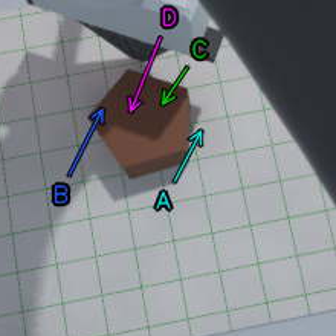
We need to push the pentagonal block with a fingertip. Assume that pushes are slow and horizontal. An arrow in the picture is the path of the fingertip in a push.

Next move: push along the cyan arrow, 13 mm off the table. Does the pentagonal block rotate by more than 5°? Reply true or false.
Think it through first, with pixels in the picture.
The push goes from [174, 181] to [200, 131].
In the picture, it goes mostly up.
The center of mass is at [145, 125].
The push's line passes right of the center of mass.
Pushing up, right of the center of mass, turns it counterclockwise.
Answer: true
